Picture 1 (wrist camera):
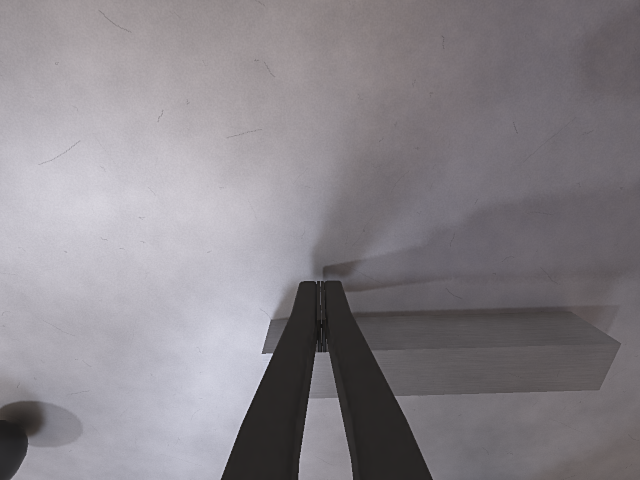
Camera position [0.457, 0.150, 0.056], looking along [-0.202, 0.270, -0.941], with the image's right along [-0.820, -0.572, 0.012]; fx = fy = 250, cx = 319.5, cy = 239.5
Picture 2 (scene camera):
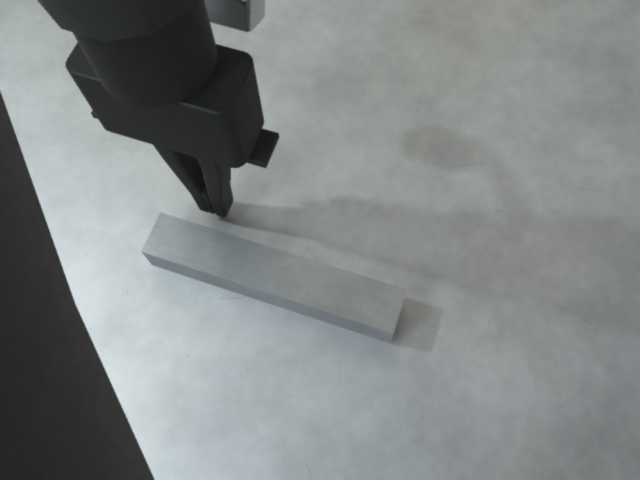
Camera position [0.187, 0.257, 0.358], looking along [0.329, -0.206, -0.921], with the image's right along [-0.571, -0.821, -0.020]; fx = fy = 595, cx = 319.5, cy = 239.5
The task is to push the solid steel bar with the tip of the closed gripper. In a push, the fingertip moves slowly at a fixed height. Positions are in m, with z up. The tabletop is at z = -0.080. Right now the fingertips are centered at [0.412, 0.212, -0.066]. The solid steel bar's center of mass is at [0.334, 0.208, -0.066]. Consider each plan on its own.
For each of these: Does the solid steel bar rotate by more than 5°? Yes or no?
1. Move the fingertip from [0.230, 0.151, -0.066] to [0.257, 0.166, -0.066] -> No
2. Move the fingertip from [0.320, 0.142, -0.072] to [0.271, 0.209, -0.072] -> Yes
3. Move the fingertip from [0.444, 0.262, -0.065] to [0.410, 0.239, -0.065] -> No
